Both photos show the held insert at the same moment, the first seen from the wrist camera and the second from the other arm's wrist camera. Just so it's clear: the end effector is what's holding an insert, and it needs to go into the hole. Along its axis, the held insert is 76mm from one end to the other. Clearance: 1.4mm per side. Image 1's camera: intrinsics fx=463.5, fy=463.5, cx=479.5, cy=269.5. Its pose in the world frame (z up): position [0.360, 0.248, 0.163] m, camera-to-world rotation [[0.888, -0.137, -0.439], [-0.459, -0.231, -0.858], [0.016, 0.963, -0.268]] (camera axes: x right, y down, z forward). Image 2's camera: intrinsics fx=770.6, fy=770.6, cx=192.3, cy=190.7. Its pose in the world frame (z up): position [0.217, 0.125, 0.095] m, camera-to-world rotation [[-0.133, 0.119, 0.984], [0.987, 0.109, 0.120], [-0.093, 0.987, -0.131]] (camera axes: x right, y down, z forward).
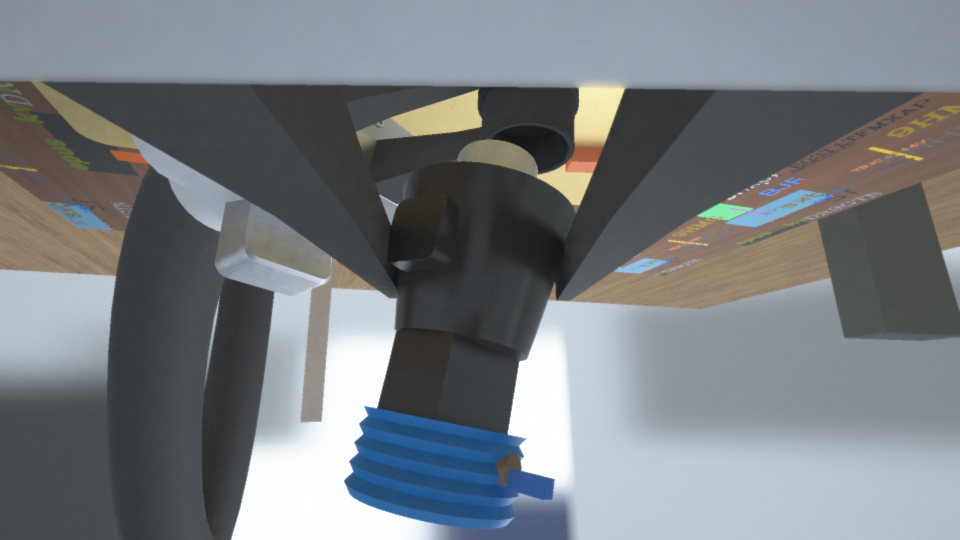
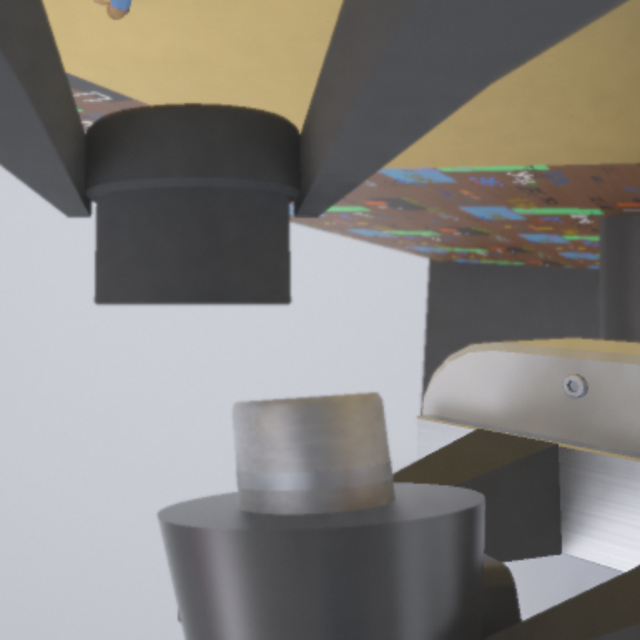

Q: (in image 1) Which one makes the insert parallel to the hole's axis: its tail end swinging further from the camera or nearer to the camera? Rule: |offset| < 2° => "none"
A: none
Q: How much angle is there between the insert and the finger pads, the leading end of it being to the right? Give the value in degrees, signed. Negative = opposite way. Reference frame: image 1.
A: +10
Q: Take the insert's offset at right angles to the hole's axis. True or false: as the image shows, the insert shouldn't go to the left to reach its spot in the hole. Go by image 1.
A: True
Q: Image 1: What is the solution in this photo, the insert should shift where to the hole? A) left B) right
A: B
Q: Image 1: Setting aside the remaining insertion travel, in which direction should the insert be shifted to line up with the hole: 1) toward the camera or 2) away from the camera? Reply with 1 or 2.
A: 2
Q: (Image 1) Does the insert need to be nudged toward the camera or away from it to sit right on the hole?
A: Away from it
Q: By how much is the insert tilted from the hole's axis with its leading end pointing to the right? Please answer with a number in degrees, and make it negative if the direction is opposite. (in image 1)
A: +8
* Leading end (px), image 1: (498, 162)
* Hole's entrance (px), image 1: (526, 151)
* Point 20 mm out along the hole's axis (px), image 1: (525, 216)
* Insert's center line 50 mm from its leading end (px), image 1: (456, 367)
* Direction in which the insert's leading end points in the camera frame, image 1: [0.19, -0.93, 0.31]
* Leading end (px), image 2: (305, 397)
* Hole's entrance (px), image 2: (192, 305)
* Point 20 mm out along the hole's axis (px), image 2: (192, 461)
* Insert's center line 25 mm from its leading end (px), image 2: (327, 607)
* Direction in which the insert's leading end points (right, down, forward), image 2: [-0.07, -0.96, 0.27]
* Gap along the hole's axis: 11.9 mm
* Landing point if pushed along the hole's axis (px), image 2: (303, 305)
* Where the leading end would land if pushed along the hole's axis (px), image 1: (499, 121)
